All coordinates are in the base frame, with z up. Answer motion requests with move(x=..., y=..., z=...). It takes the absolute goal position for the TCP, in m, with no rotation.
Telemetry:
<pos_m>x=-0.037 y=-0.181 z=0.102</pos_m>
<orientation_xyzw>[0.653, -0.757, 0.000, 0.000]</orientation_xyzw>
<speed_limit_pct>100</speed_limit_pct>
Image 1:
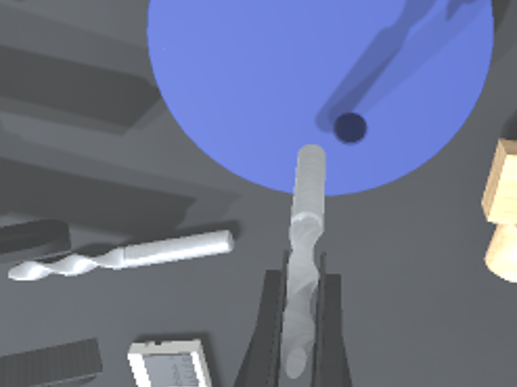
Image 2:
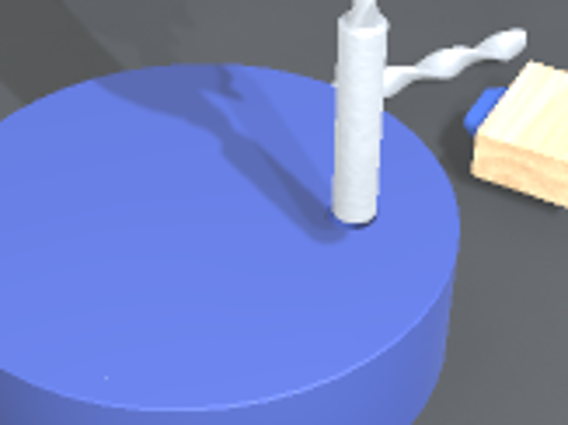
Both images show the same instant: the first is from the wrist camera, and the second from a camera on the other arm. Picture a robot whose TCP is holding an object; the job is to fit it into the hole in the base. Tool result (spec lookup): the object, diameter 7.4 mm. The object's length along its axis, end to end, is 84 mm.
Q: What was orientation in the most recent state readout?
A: [0.653, -0.757, 0.000, 0.000]
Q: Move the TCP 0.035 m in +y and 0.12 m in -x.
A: move(x=-0.157, y=-0.146, z=0.102)
